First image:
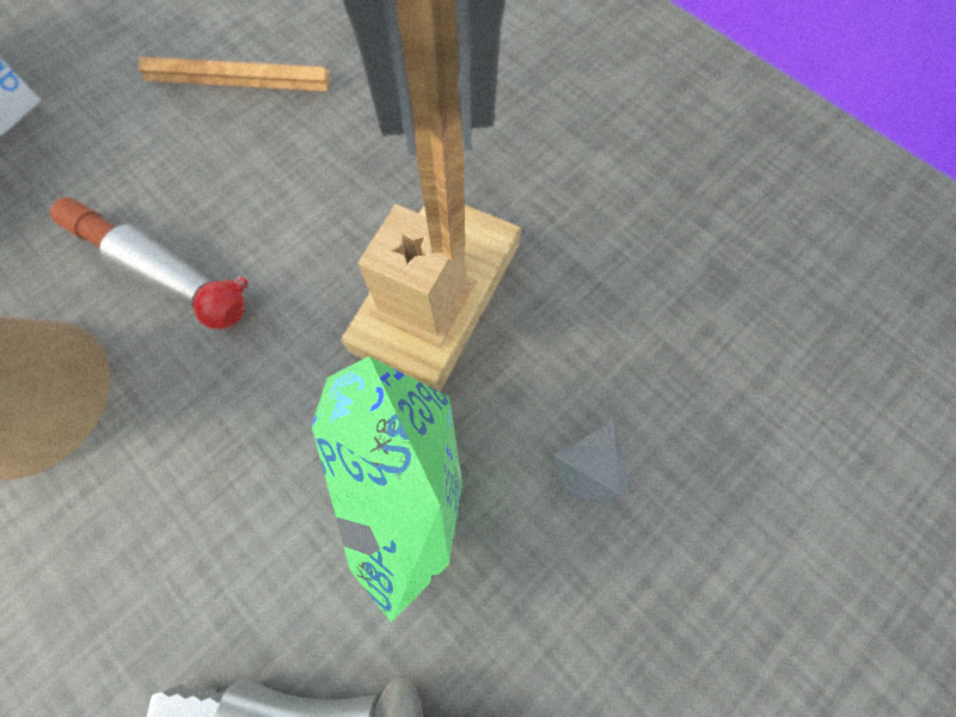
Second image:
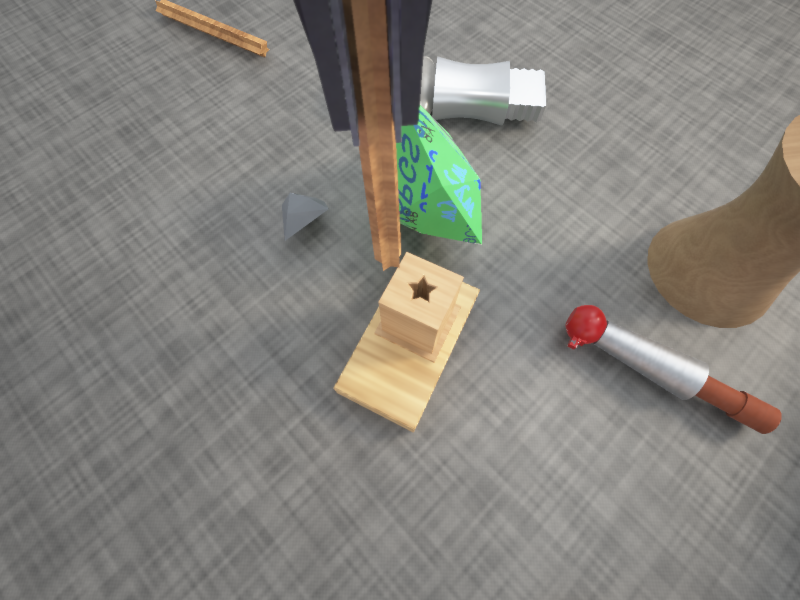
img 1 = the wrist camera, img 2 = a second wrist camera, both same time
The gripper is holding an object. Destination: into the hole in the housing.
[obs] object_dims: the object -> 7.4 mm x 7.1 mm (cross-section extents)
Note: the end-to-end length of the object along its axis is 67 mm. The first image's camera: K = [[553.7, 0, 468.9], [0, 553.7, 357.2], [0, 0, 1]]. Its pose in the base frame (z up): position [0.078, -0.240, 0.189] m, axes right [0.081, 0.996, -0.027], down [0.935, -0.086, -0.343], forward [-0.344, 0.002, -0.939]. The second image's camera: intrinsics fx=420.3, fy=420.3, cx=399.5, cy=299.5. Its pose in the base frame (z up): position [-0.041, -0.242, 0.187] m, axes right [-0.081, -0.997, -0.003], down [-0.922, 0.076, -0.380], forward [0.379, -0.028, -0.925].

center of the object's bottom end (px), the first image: (447, 244)
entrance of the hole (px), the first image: (411, 247)
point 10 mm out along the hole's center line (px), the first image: (405, 223)
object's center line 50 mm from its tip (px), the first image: (432, 81)
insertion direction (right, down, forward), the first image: [0.03, 0.34, 0.94]
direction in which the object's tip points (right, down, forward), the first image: [0.00, 0.22, 0.97]
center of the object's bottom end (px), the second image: (389, 260)
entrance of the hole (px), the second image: (421, 289)
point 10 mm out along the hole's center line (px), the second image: (423, 274)
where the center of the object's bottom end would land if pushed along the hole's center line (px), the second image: (389, 274)
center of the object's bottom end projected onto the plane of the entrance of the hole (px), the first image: (449, 265)

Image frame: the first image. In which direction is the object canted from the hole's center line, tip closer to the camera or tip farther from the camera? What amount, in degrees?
farther, 7°

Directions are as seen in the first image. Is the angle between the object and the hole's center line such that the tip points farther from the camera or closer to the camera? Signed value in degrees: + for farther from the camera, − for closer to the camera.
7

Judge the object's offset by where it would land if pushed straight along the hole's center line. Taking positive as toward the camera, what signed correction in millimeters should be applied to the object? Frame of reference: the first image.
-6.4 mm

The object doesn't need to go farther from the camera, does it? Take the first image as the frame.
Yes, it does.

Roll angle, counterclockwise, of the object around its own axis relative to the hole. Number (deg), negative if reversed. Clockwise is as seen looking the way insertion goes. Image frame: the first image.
22

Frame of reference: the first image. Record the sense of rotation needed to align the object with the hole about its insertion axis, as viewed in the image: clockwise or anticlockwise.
clockwise

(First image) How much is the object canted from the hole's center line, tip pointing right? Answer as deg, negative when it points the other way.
0
